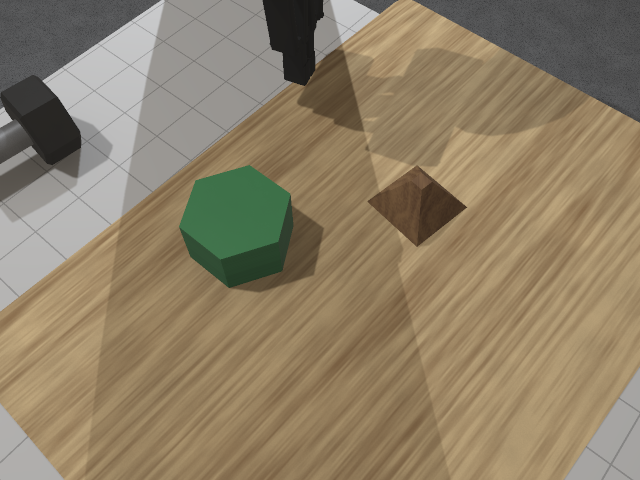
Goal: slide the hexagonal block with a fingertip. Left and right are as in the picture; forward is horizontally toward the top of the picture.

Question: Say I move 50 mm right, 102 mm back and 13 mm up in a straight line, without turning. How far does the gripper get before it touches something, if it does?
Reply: All the way
